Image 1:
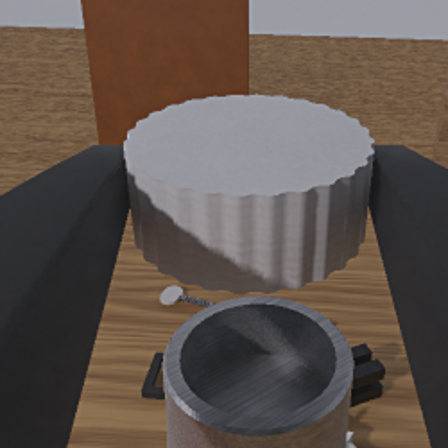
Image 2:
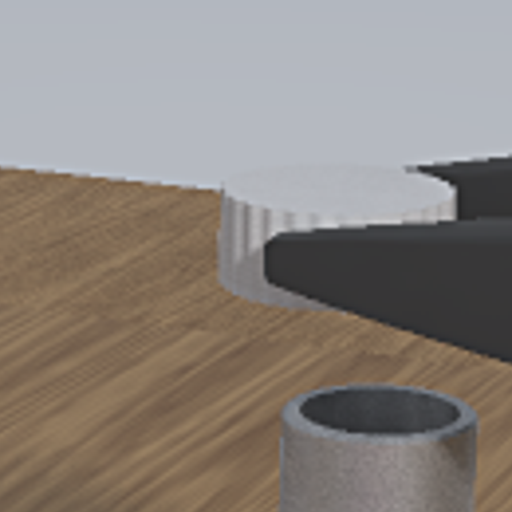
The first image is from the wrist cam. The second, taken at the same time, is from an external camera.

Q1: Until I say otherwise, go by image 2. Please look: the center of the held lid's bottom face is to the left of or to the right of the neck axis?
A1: Left
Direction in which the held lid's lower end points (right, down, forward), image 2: [-0.02, 0.94, 0.34]
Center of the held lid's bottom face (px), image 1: (250,222)
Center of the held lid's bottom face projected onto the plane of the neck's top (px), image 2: (331,408)
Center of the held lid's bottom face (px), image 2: (335,281)
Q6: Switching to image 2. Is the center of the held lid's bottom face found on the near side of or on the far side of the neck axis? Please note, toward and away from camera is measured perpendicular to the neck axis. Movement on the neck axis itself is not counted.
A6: Far side
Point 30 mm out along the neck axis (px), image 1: (259,205)
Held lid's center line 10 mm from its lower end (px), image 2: (336,223)
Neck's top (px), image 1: (258,354)
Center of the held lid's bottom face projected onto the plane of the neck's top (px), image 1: (250,323)
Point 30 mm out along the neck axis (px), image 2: (385,237)
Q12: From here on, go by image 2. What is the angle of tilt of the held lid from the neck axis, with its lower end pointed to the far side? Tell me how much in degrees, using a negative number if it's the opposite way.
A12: 0.0
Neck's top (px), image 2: (379,410)
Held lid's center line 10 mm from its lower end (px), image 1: (250,169)
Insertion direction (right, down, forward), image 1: [-0.02, 0.88, 0.47]
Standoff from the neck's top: 22.1 mm
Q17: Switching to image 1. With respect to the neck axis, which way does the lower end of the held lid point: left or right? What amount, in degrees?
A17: 0.0°
